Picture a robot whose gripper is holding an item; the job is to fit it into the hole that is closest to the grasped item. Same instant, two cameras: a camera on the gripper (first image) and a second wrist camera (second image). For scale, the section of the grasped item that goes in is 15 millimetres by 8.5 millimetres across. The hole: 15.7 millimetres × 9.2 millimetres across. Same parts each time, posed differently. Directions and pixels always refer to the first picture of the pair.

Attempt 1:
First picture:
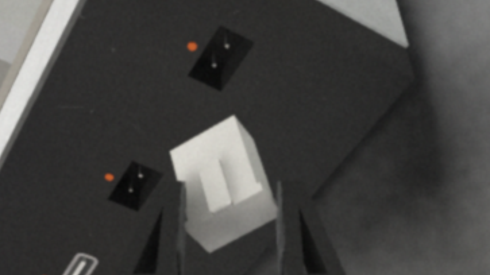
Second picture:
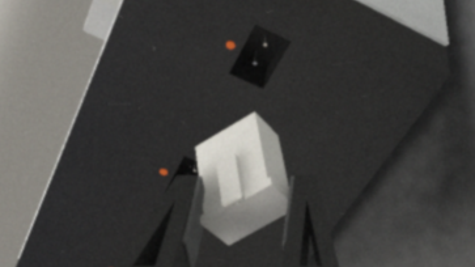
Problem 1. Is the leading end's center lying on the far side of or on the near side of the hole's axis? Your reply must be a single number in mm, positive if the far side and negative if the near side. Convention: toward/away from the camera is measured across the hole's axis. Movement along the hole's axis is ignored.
-0.2
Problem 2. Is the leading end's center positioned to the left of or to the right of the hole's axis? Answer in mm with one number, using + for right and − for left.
-1.7
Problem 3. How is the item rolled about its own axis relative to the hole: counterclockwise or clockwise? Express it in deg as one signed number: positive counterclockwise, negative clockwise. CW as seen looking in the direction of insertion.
-30.8
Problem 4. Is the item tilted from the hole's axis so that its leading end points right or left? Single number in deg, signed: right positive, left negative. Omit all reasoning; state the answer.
-12.7
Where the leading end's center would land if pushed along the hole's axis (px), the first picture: (213, 58)
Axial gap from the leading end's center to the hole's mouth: 31.3 mm

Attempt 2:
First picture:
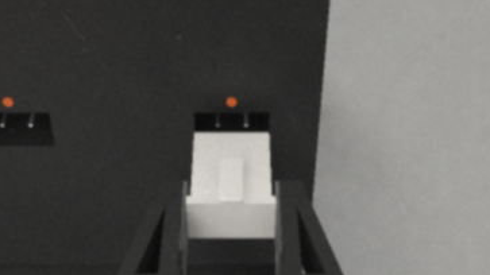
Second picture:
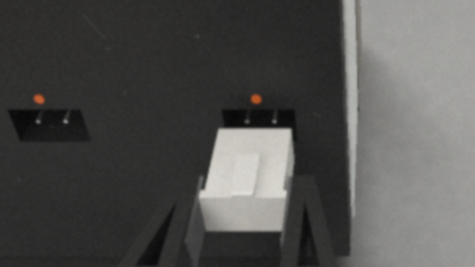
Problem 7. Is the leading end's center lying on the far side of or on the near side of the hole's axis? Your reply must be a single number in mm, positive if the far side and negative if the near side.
0.0
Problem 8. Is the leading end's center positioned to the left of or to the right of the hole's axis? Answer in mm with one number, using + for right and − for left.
0.0
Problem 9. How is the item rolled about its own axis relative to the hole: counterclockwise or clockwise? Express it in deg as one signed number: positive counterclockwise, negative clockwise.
0.0
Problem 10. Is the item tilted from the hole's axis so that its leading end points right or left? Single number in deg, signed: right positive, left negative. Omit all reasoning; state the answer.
0.0
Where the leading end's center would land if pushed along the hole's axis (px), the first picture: (231, 129)
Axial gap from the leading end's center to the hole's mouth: 5.9 mm

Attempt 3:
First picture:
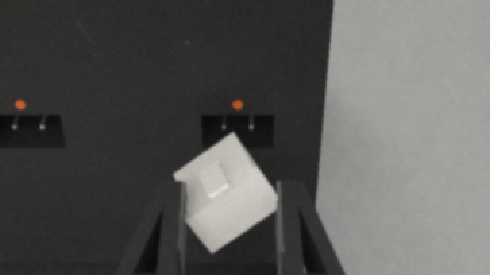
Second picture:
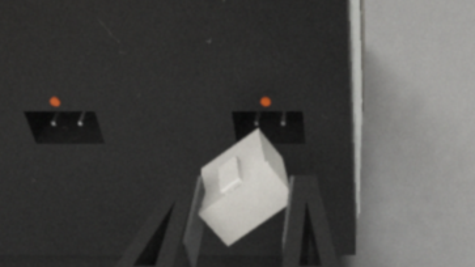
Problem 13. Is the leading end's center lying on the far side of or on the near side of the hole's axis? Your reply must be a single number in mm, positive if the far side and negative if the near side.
1.0
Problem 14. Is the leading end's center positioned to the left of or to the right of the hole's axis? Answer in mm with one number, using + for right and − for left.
-4.9
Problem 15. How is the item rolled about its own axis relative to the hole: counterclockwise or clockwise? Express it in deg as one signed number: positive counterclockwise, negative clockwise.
31.0
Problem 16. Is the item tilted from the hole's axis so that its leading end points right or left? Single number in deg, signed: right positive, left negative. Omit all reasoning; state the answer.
-11.4
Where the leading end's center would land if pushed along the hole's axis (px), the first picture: (215, 134)
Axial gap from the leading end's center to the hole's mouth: 10.8 mm

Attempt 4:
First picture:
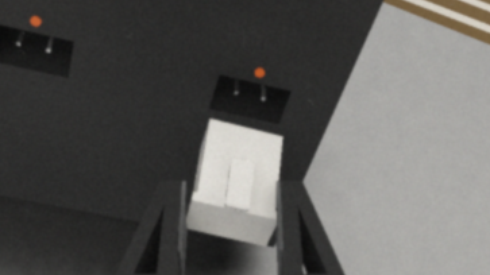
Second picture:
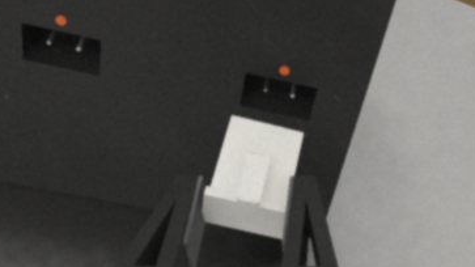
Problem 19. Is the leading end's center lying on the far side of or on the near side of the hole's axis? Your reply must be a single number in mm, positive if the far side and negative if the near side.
1.5
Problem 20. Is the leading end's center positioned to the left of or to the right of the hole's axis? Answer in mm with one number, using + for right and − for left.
-1.8
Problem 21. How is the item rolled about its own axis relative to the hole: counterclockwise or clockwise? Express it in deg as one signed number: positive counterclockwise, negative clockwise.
1.0
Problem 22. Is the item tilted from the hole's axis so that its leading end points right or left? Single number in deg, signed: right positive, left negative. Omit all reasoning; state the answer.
6.0
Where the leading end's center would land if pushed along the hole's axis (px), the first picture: (241, 105)
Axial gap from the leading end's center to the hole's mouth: 11.5 mm

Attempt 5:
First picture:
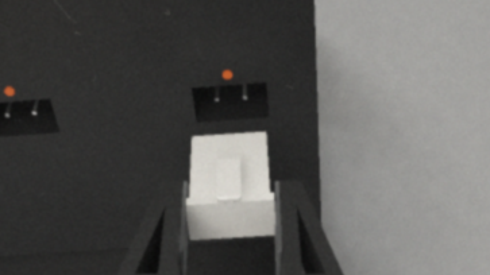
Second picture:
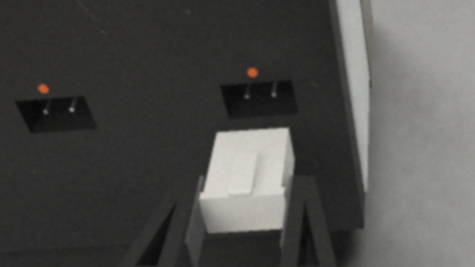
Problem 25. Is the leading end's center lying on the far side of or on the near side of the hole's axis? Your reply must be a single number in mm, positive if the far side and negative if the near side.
4.0
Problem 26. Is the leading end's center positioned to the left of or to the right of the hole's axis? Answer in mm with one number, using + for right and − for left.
0.1
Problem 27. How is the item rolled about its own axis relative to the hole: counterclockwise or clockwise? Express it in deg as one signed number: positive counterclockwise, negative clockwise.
-1.1
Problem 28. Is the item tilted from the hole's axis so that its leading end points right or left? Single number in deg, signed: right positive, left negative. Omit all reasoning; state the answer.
-0.7
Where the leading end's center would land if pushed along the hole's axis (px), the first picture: (231, 118)
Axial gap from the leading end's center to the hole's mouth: 10.6 mm

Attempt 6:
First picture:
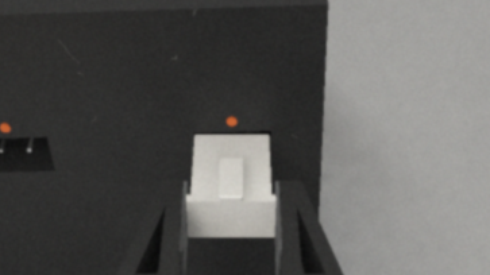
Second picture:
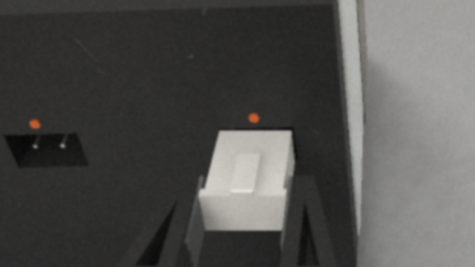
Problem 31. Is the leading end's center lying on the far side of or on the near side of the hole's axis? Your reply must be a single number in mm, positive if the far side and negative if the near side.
0.1
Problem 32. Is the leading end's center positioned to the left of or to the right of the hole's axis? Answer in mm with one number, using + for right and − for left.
-0.3
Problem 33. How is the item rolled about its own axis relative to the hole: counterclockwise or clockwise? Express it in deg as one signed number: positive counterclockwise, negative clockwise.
-2.0
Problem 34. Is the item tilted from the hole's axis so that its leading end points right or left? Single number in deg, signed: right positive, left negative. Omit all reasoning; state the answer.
0.1
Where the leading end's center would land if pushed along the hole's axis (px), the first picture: (232, 149)
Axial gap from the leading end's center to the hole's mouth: 0.3 mm
